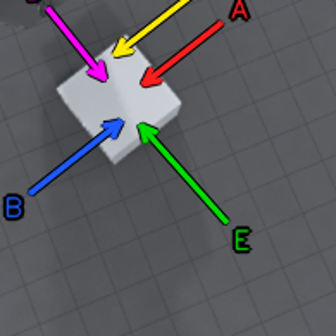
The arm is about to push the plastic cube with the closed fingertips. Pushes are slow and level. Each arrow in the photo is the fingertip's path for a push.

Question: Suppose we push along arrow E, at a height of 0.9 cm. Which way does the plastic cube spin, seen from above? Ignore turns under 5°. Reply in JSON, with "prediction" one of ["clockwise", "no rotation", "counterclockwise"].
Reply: {"prediction": "no rotation"}
